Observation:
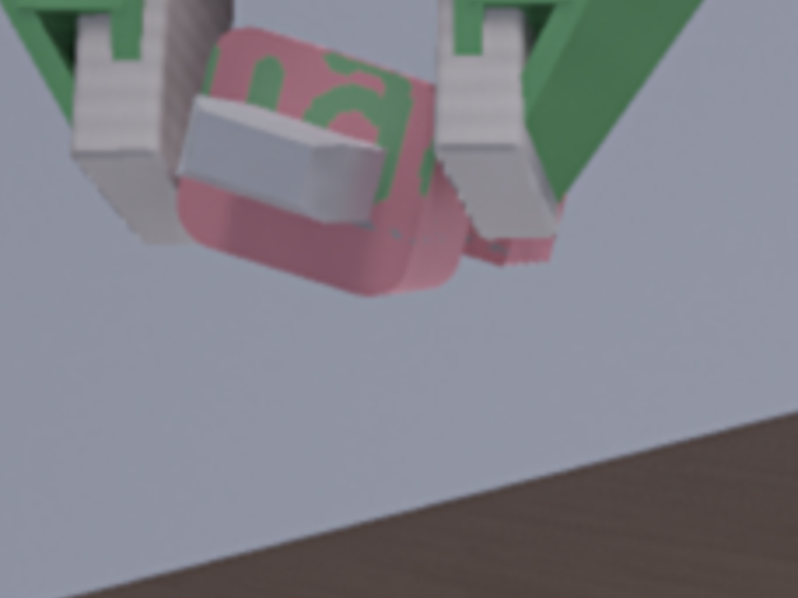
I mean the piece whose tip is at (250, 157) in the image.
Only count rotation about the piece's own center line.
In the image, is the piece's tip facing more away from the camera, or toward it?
Toward
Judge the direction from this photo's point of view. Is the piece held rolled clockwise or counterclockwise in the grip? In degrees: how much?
19.3° clockwise
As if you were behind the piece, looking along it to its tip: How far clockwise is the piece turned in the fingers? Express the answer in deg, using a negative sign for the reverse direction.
-19.3
